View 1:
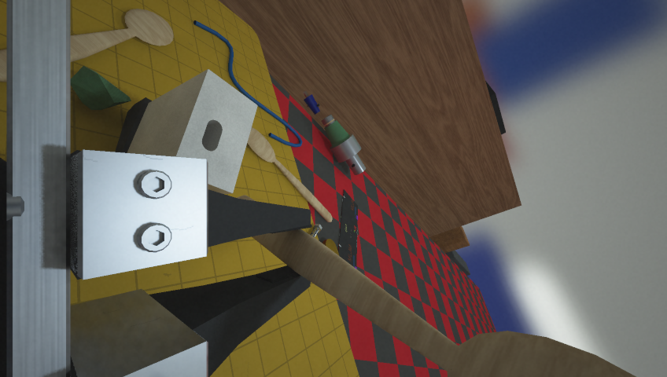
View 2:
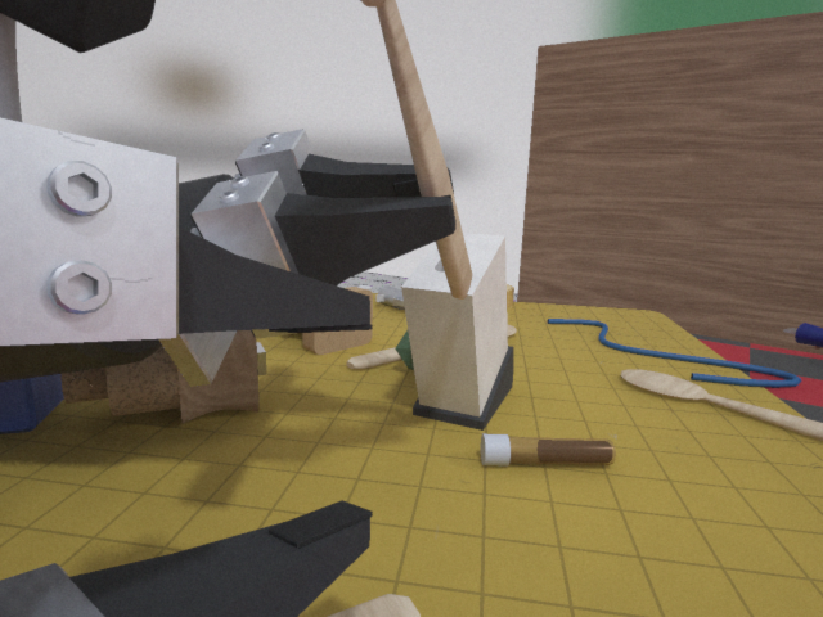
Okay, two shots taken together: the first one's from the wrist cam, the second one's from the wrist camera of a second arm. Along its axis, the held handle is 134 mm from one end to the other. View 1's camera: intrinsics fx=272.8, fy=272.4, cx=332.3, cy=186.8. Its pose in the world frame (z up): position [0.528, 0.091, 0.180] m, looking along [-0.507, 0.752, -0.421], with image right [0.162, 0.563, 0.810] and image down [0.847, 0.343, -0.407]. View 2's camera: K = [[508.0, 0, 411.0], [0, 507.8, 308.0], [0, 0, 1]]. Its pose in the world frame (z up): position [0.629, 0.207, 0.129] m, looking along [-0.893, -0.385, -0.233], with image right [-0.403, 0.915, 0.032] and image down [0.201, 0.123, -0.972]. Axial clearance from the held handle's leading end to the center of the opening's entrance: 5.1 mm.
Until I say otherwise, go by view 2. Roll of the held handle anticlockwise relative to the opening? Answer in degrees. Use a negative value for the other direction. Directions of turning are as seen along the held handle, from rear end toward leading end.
-2
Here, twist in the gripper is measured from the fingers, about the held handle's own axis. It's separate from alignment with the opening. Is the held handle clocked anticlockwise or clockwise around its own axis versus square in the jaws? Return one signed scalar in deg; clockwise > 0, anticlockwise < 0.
22
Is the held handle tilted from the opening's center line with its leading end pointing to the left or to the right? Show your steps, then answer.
Leading end at [464, 290]
50 mm back along its center line: [432, 174]
If it were straight, that would be at [452, 139]
The difference has a component of 22.9 px to the left
At about 3.77 px/mm, that's 22.9 / 3.77 = 6.1 mm
Its rear end leans asin(6.1 / 50) = 7° that way, so its leading end points to the right
So: right
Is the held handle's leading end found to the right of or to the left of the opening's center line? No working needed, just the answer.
right
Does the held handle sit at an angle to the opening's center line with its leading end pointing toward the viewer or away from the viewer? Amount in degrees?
21° away
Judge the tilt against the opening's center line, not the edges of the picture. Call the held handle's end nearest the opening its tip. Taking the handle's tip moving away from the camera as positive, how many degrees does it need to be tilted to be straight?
-21°
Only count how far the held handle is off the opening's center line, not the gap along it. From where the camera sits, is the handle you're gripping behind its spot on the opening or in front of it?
In front
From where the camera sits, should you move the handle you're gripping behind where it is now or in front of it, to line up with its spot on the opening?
Behind
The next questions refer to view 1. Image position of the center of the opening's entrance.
[212, 135]
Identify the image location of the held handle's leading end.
[235, 205]
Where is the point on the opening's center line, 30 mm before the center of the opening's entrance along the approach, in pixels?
[259, 120]
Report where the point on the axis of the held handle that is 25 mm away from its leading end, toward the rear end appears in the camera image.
[267, 228]
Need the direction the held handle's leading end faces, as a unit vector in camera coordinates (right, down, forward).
[-0.71, -0.29, 0.65]
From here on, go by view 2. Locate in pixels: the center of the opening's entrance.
[446, 262]
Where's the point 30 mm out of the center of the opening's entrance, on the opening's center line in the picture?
[439, 188]
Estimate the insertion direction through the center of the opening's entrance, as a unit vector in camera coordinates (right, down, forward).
[0.12, 0.83, 0.55]
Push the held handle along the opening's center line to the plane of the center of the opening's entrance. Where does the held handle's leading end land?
[465, 303]
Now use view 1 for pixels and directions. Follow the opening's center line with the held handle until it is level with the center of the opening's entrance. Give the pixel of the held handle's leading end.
[227, 205]
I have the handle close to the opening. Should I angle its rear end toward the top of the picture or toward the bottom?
Top
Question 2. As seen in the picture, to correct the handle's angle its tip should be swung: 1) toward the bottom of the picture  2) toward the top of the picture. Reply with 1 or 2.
1
